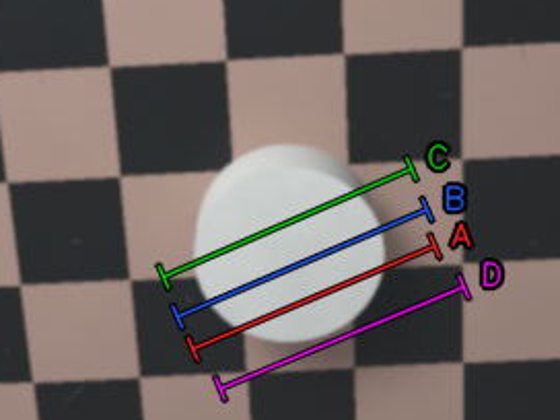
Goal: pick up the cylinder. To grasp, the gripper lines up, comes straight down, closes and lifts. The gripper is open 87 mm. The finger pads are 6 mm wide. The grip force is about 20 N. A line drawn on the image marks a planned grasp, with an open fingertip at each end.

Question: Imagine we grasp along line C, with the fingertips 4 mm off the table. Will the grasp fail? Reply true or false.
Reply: false
